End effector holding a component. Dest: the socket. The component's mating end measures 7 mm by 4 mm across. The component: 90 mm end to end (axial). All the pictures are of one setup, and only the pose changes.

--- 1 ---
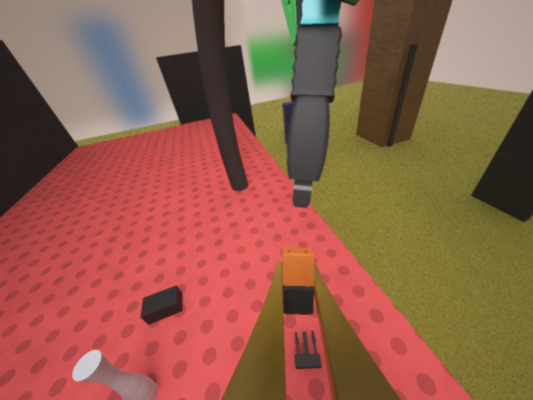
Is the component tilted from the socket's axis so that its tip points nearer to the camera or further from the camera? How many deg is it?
further, 6°
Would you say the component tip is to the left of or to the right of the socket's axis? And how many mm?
right, 1 mm
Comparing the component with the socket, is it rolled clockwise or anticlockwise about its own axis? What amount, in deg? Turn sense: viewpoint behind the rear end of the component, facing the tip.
clockwise, 9°
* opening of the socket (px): (297, 250)
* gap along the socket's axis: 17 mm

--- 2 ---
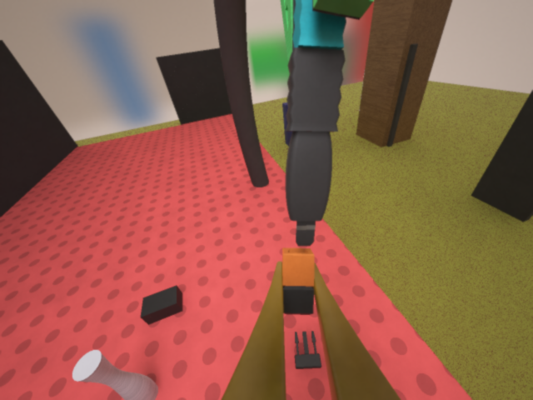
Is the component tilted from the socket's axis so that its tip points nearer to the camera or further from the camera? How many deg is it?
further, 14°
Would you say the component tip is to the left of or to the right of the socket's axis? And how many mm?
right, 2 mm
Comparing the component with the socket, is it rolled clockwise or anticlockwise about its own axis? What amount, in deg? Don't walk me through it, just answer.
anticlockwise, 6°
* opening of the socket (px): (297, 250)
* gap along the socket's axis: 3 mm
